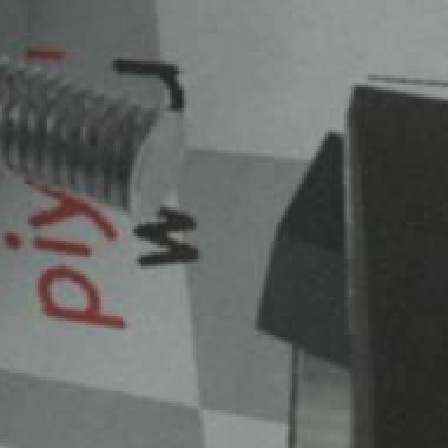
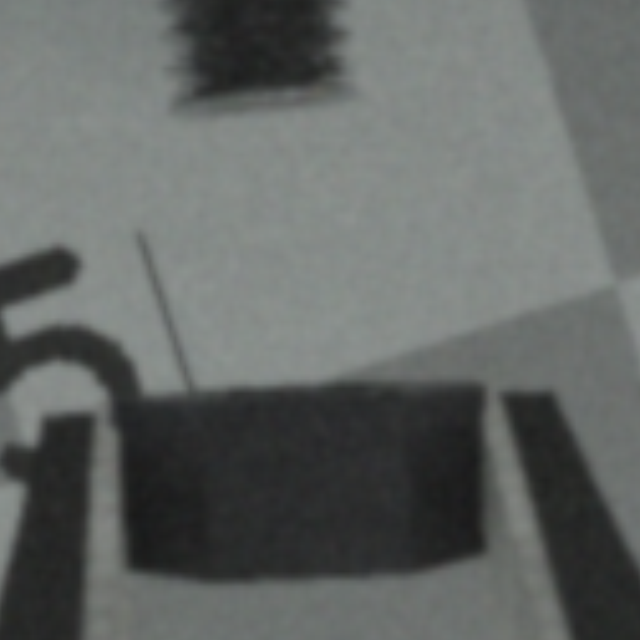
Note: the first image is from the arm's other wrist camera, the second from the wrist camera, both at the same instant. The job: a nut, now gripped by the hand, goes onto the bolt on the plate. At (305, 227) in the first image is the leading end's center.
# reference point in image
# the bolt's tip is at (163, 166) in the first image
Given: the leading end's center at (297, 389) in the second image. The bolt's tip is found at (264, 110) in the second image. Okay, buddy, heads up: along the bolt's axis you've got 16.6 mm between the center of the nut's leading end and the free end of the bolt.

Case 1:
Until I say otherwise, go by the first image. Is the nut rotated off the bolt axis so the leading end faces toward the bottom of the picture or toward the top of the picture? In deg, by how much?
up, 4°
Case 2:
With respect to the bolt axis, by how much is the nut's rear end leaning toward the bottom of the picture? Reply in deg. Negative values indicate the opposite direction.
4
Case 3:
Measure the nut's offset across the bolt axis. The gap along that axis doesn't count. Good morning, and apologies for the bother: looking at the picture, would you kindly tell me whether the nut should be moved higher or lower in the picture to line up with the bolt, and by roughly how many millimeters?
Higher, by 1 mm
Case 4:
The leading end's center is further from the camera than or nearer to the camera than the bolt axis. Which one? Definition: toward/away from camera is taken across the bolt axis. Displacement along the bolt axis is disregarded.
nearer
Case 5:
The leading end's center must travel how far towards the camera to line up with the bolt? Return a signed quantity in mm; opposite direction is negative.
-2
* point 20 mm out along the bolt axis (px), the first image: (346, 228)
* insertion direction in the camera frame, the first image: [-0.93, -0.26, 0.28]
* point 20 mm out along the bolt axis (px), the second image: (297, 443)
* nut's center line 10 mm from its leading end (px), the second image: (304, 558)
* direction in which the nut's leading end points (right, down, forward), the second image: [-0.05, -1.00, -0.05]
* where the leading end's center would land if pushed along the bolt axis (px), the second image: (269, 108)
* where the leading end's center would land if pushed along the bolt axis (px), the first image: (152, 176)
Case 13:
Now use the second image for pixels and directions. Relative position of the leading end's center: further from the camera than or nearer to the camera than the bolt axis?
nearer
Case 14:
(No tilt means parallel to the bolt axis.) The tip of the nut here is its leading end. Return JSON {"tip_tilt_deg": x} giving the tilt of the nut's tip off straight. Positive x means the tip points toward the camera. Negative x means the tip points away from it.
{"tip_tilt_deg": -2}
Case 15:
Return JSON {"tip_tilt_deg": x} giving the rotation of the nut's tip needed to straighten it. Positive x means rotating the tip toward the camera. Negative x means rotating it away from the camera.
{"tip_tilt_deg": 2}
